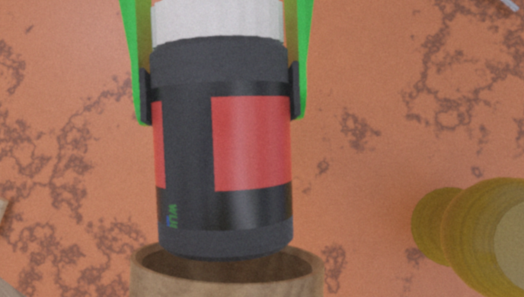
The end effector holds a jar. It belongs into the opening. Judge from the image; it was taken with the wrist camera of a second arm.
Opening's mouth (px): (226, 255)
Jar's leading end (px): (225, 241)
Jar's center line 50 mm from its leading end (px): (219, 86)
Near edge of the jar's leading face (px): (225, 261)
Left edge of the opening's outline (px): (143, 252)
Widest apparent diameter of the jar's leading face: 122 px
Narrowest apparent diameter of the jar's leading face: 35 px
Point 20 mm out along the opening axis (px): (228, 192)
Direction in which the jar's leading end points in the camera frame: [0.04, 1.00, 0.05]
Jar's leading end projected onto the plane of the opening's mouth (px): (225, 253)

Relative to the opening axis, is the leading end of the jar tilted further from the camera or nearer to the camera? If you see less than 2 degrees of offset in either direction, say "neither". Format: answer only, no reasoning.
Further

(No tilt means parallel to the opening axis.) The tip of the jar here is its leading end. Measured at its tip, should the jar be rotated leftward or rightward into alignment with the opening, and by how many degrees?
Leftward, 4°

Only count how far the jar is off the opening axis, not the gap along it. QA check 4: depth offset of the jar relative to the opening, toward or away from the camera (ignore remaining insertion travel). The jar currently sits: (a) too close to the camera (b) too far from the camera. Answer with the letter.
b

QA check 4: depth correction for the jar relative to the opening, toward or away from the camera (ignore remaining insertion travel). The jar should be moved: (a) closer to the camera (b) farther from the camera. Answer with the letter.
a
